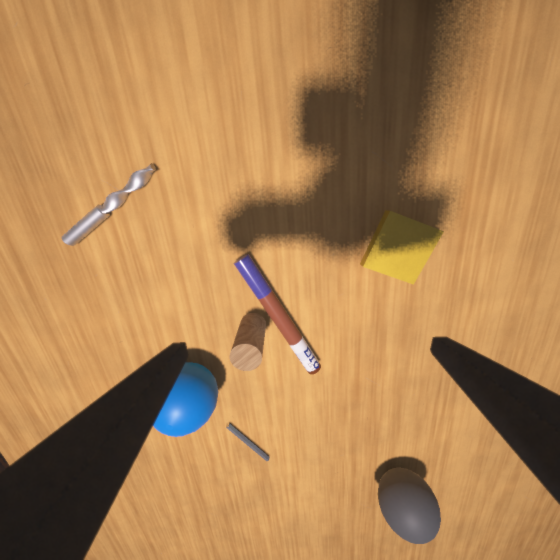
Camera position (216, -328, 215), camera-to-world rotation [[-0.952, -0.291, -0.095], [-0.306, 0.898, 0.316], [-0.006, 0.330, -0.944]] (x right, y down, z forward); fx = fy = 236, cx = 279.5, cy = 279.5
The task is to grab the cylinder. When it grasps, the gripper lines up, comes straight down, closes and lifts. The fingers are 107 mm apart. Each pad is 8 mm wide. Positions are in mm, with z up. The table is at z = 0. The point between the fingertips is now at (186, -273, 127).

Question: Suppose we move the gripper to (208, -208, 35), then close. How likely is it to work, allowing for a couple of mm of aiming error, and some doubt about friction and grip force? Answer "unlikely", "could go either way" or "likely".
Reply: likely

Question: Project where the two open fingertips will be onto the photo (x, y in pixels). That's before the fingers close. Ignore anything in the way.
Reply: (188, 337) and (309, 335)

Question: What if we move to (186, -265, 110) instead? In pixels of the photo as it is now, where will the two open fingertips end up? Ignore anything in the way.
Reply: (196, 340) and (404, 336)

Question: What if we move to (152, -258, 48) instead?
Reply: (263, 313) and (399, 310)
